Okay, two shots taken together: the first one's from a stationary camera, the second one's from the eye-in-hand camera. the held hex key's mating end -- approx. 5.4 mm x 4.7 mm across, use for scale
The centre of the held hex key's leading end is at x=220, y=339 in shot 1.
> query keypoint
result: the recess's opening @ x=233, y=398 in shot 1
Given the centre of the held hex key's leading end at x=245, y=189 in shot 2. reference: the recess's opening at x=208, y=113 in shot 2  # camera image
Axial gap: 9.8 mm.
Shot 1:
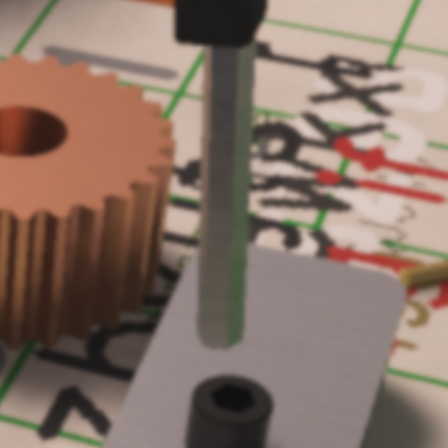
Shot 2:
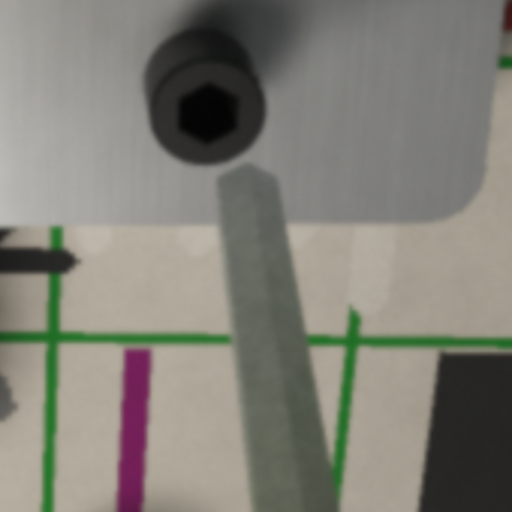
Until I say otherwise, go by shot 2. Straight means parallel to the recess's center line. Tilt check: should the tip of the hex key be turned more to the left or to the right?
left
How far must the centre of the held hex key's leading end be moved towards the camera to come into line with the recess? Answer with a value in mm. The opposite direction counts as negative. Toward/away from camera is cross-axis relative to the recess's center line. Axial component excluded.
+2.9
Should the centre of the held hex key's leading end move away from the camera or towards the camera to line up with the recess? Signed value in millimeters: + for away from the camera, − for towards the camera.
-2.9
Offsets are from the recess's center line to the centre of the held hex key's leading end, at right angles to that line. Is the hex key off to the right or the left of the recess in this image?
The right
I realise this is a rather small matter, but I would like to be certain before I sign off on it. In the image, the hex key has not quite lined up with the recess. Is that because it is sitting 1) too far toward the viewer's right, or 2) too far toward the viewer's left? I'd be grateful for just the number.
1
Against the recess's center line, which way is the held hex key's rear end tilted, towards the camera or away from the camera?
away
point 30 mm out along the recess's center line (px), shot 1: x=272, y=187
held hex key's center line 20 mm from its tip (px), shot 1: x=225, y=186
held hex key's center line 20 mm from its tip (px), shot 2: x=269, y=345
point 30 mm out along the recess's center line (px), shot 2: x=256, y=284
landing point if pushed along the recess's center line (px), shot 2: x=230, y=141
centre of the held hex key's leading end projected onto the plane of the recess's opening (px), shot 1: x=208, y=403
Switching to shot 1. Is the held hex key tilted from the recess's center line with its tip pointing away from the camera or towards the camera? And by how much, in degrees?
3° towards
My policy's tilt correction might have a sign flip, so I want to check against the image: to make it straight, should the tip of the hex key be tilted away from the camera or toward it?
The tip should be tilted away from the camera.
